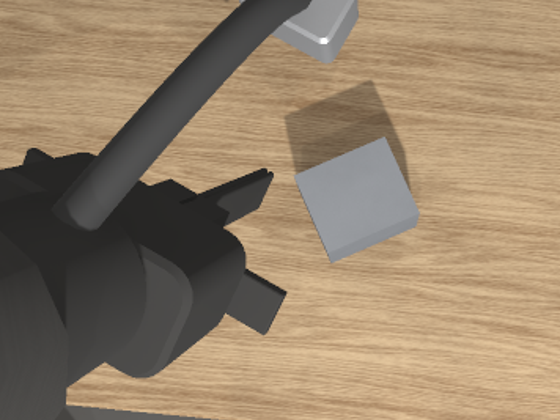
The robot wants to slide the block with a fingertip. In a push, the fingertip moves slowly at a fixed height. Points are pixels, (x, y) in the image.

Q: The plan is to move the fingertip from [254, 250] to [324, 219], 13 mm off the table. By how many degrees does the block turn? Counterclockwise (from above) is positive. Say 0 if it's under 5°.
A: 0
